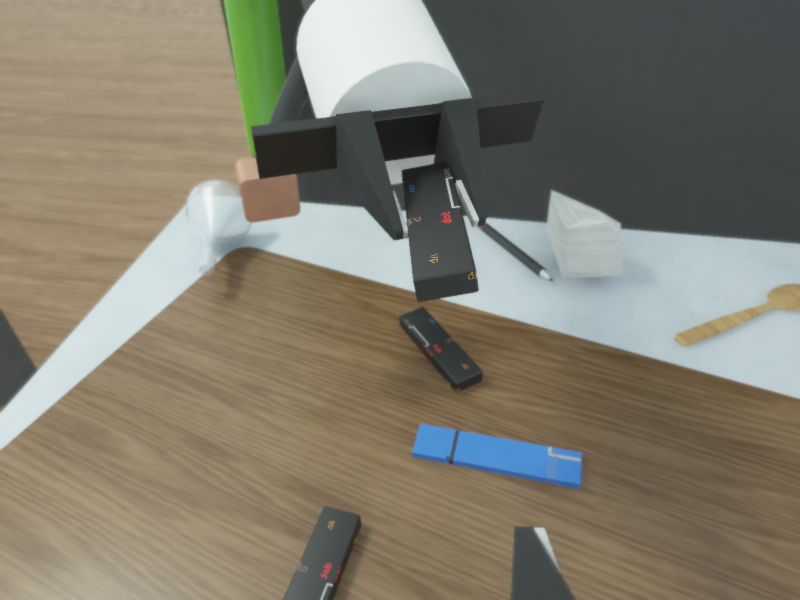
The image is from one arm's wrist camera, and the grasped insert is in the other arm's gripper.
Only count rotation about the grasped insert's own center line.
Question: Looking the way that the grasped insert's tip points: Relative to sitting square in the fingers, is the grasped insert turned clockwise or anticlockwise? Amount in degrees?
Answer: Clockwise, 10°
